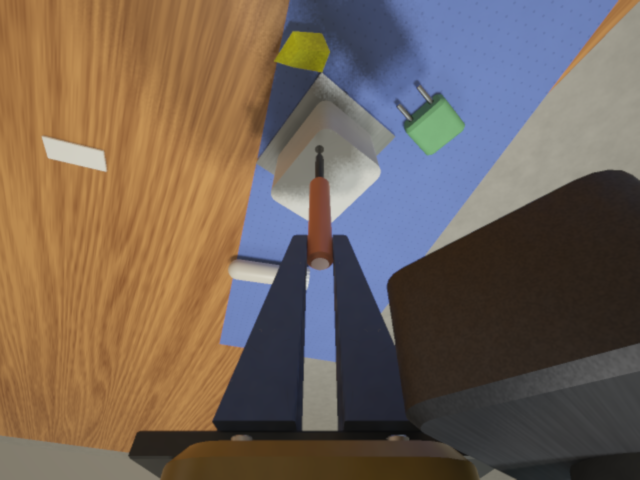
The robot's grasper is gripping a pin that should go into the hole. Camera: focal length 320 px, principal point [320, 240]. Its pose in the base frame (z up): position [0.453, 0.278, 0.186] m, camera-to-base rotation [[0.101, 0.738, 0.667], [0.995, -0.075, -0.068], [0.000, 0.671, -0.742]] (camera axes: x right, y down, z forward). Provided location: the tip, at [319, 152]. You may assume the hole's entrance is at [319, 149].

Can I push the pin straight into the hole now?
Yes. It's lined up and straight, so slide it straight in.

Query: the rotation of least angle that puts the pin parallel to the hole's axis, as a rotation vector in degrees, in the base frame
[0, 0, 0]

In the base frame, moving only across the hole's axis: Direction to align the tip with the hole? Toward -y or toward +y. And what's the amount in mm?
0 mm

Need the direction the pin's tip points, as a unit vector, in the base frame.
[0.00, 0.00, -1.00]

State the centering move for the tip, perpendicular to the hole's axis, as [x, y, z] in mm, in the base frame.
[0.4, -0.1, 0.0]

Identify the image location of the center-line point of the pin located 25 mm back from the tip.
[319, 171]

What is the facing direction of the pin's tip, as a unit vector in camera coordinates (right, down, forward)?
[0.00, -0.67, 0.74]

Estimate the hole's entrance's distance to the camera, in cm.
22.9 cm

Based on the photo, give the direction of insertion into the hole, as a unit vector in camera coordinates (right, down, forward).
[0.00, -0.67, 0.74]

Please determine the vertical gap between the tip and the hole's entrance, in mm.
5

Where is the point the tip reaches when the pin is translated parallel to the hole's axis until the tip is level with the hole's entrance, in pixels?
[319, 149]
